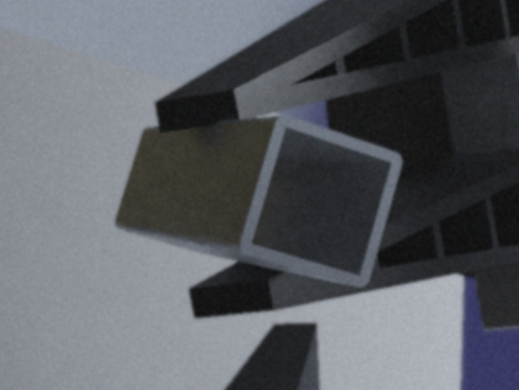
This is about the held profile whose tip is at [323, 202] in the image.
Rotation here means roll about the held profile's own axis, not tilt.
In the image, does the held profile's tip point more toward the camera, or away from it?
Toward
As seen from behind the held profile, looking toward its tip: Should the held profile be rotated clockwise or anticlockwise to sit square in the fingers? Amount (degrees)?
28° clockwise
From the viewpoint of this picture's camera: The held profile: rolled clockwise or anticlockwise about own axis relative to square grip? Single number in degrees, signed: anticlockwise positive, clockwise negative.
-28
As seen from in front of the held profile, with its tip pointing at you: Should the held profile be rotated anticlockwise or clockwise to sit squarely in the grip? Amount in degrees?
28° anticlockwise
